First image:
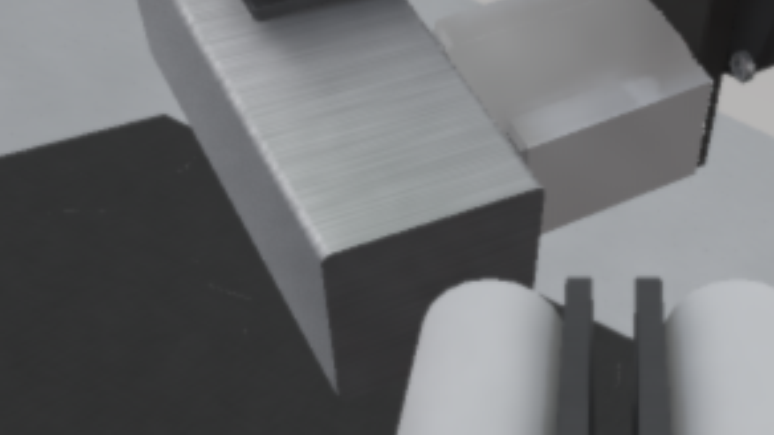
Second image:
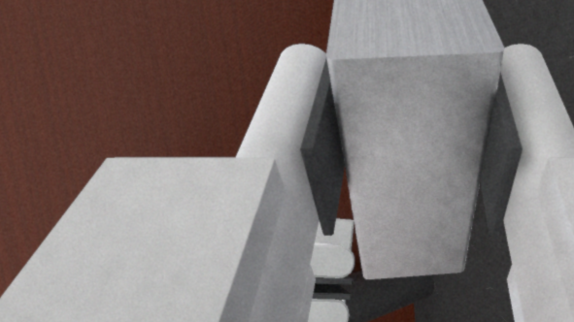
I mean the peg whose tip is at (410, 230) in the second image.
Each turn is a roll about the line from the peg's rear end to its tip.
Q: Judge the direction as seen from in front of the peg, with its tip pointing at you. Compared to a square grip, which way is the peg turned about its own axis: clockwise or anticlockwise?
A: Clockwise
